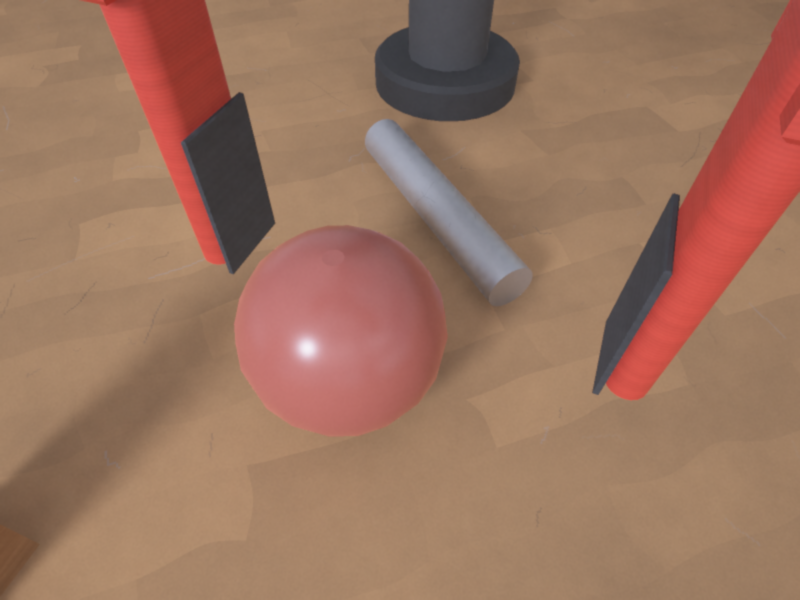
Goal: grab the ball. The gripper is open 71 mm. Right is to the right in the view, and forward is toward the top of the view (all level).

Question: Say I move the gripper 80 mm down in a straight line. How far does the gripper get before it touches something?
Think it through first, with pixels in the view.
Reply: Path of the gripper's tip: (413, 297) to (407, 460)
Height above the table: 94 mm to 13 mm
After 31 mm, a finger hits the ball at (296, 311).
Answer: About 31 mm
